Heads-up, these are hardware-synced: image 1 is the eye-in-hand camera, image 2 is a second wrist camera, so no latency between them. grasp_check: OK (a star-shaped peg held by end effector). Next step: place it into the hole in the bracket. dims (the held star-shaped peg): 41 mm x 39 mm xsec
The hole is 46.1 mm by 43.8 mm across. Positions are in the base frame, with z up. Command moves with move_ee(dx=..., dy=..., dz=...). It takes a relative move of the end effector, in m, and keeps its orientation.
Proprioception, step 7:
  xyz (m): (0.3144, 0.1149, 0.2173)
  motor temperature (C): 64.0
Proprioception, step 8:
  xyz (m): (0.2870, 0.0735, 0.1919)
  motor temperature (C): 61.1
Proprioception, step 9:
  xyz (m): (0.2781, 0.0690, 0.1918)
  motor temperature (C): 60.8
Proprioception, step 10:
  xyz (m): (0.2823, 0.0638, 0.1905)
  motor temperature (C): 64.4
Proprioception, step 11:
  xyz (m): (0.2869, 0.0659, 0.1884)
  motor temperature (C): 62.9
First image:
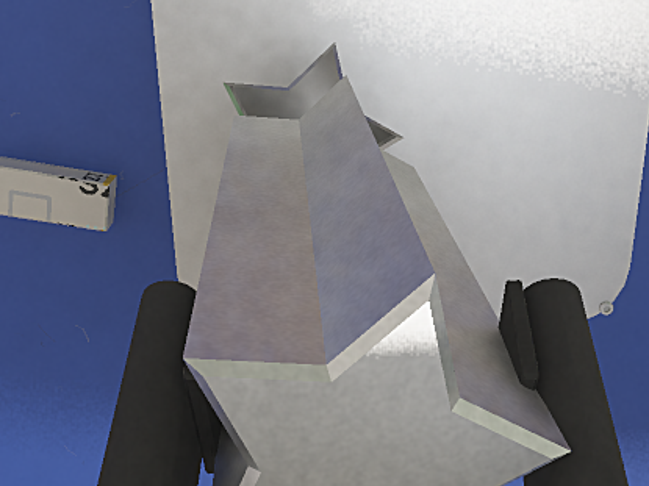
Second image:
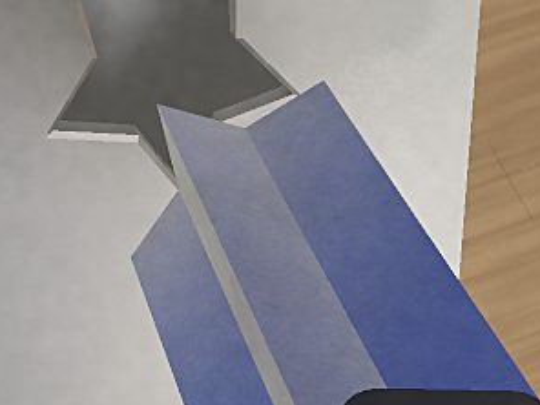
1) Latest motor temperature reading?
62.9 C
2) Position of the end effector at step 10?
(0.2823, 0.0638, 0.1905)
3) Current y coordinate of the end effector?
0.0659 m
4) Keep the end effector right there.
move_ee(dx=0.0000, dy=0.0000, dz=0.0000)
